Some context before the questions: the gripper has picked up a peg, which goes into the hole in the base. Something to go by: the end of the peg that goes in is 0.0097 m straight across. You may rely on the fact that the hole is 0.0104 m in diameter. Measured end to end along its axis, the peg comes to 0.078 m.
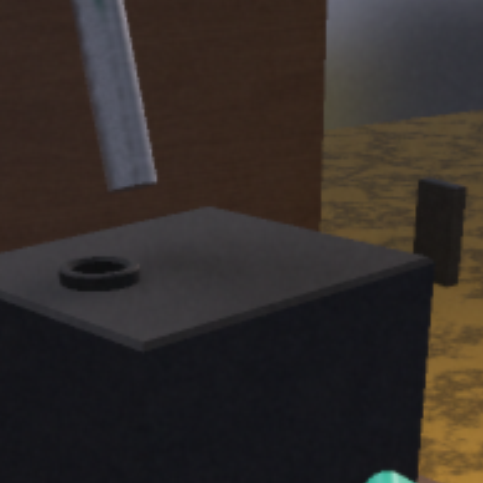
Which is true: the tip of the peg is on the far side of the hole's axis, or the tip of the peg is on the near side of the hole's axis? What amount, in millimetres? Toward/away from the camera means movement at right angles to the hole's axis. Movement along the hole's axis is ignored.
17.7 mm to the far side
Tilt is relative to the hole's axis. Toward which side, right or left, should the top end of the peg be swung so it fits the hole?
right
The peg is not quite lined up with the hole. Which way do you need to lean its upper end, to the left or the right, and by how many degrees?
To the right, 8°
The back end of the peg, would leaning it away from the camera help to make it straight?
No
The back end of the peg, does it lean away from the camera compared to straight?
Yes
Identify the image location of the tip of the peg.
(132, 187)
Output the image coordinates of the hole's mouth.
(99, 264)
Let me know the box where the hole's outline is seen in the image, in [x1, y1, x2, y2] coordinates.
[70, 257, 127, 272]
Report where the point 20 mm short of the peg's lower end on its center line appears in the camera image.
(111, 78)
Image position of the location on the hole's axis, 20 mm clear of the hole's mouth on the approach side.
(91, 150)
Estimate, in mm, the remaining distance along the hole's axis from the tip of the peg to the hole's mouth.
9.9 mm
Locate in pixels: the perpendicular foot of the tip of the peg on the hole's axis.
(95, 209)
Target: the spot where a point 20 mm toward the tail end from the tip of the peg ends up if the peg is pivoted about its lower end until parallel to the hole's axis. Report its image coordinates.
(127, 75)
